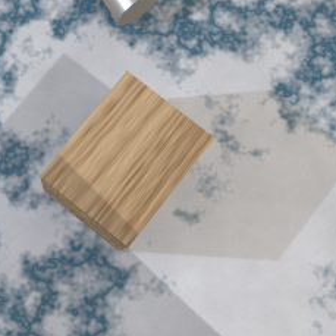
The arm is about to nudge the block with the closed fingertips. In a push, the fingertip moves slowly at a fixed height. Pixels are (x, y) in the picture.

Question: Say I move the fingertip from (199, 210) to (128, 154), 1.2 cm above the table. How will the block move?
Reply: It slides, and turns counterclockwise by about 25° (seen from above).
